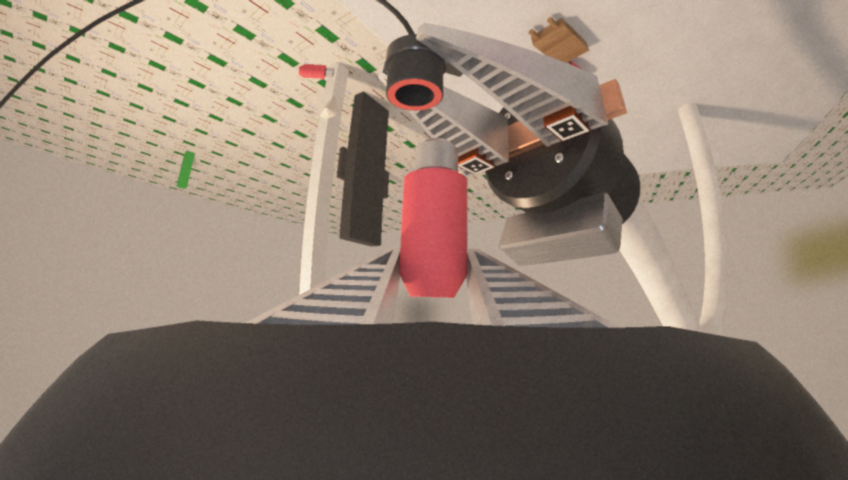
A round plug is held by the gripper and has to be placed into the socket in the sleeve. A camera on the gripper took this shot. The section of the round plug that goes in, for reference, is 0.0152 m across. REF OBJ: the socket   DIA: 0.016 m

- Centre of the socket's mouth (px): (414, 95)
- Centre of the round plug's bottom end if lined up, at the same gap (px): (412, 148)
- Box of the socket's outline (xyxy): [394, 83, 434, 106]
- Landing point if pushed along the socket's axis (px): (436, 91)
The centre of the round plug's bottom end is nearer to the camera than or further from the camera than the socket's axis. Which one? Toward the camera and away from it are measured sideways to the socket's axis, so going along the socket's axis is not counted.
Nearer
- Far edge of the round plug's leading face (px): (436, 151)
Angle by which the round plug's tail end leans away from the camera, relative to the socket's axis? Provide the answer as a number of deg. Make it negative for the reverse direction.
1
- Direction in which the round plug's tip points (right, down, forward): [0.04, -0.98, 0.18]
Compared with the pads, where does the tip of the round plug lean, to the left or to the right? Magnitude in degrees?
Right, 1°
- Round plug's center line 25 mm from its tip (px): (434, 211)
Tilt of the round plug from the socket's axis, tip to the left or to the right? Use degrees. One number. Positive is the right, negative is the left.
1
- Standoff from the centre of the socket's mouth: 24 mm
